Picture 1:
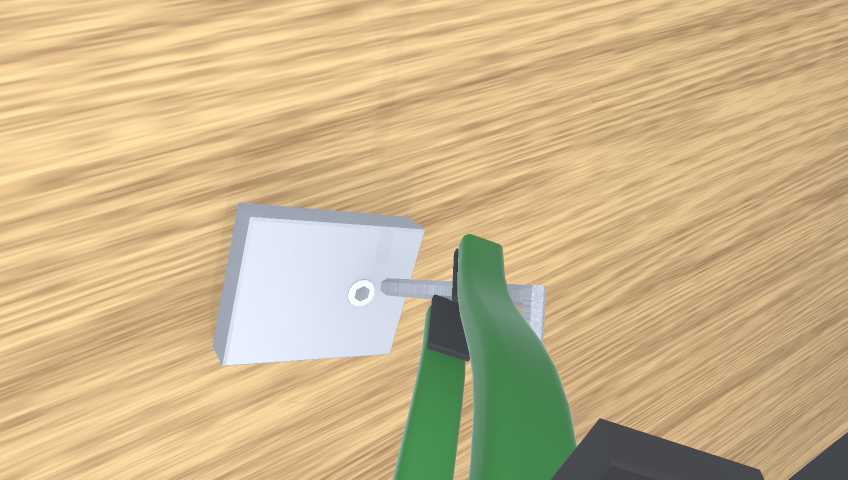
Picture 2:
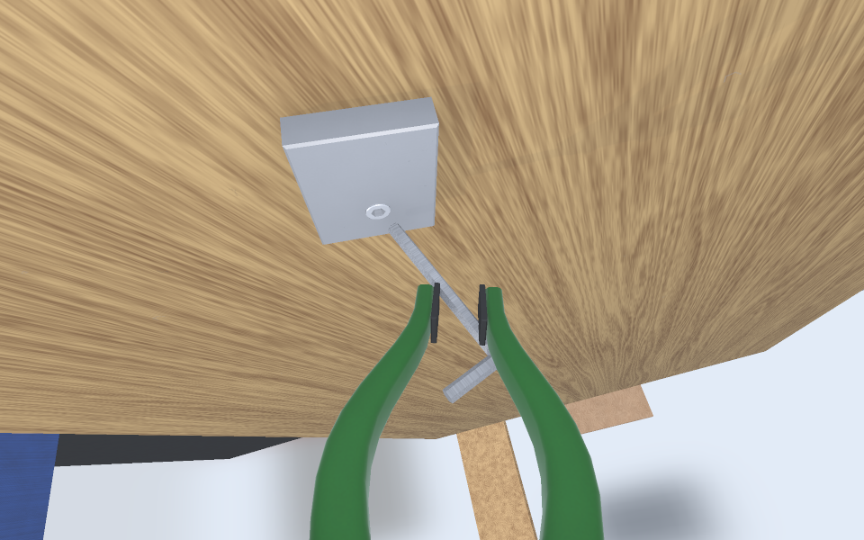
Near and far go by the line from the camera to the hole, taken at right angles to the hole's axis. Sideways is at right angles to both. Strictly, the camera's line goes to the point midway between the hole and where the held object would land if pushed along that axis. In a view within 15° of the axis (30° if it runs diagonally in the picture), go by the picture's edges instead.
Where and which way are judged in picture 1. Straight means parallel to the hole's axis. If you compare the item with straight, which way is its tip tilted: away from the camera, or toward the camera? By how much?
Away from the camera, 15 degrees
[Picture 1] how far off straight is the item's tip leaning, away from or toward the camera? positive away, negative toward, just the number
+15°
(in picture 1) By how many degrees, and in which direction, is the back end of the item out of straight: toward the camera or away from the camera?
15°, toward the camera
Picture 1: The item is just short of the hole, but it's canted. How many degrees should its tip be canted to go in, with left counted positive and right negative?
-20°
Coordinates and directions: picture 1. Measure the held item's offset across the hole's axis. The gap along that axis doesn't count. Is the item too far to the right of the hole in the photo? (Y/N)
Y
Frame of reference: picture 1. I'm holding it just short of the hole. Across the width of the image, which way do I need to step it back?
To the left.
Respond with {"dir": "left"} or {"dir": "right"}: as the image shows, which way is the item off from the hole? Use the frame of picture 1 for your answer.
{"dir": "right"}
